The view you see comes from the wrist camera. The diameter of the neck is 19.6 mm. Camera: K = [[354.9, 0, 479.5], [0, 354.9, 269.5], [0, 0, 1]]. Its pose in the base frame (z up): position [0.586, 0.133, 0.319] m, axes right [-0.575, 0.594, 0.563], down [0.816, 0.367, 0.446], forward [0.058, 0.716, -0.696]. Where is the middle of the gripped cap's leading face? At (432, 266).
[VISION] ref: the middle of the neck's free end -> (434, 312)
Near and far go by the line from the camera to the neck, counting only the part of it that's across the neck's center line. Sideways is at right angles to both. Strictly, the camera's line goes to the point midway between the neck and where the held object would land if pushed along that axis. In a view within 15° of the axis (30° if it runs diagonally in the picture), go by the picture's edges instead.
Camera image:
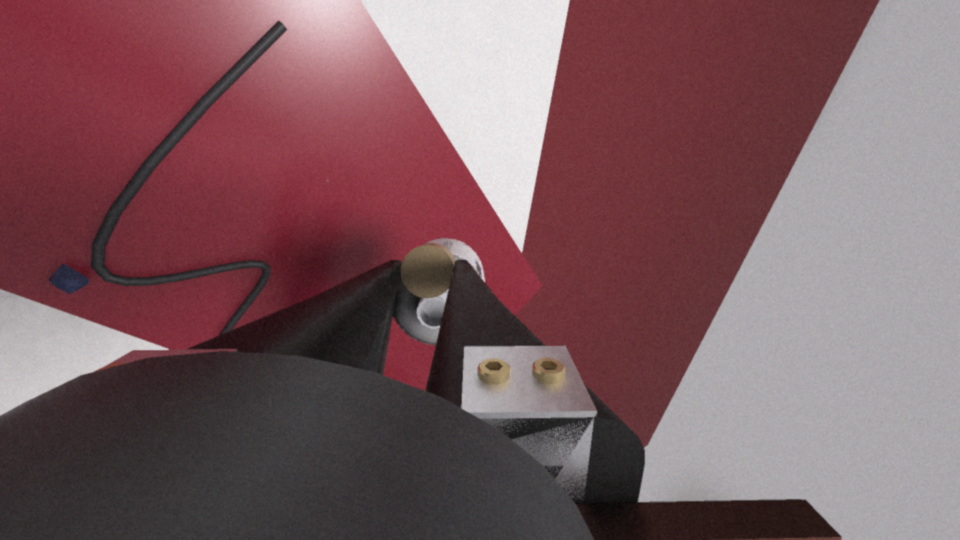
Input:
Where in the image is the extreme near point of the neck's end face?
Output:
(440, 297)
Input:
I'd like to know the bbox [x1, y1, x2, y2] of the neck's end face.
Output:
[416, 296, 451, 329]
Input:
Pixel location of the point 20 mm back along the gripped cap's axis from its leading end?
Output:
(428, 271)
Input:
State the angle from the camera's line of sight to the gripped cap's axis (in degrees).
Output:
9°
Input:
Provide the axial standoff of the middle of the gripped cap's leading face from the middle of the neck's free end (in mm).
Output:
12 mm
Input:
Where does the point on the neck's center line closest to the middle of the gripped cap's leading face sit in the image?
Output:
(431, 320)
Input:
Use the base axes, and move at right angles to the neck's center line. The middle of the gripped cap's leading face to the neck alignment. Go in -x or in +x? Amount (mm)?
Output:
+x, 24 mm
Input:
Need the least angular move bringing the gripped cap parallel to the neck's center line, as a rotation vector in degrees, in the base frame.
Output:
[-3, 4, 3]
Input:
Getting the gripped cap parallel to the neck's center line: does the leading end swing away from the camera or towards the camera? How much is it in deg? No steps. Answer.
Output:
Towards, 5°
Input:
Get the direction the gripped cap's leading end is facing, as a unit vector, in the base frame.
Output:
[-0.02, 0.65, -0.76]
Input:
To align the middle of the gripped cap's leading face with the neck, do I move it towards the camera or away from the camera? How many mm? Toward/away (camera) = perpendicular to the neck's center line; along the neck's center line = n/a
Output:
Away, 27 mm
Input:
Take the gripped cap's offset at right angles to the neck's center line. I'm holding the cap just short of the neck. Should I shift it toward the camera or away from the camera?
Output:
I should shift it away from the camera.
